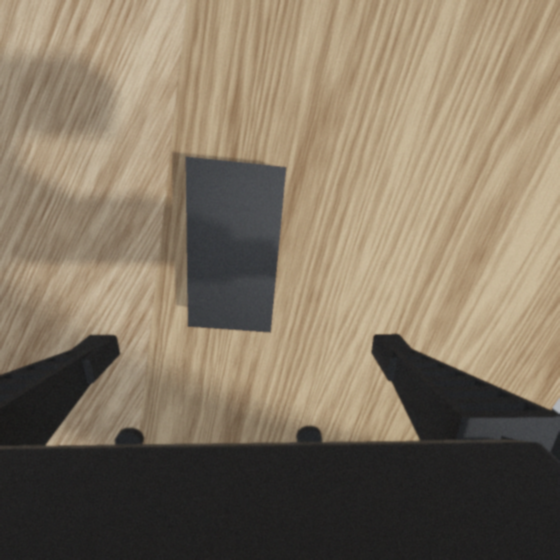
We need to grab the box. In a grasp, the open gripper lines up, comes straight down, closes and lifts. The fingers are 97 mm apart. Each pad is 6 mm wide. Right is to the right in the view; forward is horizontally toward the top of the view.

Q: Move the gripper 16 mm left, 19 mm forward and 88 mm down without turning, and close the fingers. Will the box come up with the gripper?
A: Yes

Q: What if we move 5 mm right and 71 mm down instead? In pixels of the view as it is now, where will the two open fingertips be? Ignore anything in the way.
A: [187, 284] and [340, 284]

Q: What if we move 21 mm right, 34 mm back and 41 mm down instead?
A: [206, 357] and [376, 356]

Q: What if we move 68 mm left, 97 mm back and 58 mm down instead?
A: [90, 423] and [231, 422]

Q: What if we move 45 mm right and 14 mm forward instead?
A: [235, 309] and [493, 309]
